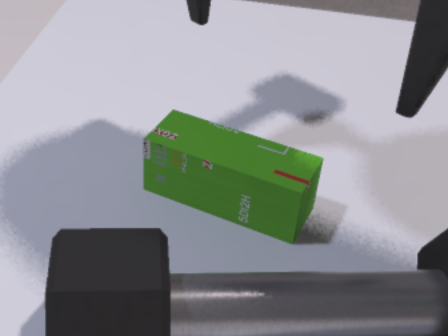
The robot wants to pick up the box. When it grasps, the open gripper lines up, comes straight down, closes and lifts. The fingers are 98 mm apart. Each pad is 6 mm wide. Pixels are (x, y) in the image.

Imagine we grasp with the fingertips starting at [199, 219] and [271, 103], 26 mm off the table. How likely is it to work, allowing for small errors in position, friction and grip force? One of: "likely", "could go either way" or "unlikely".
unlikely
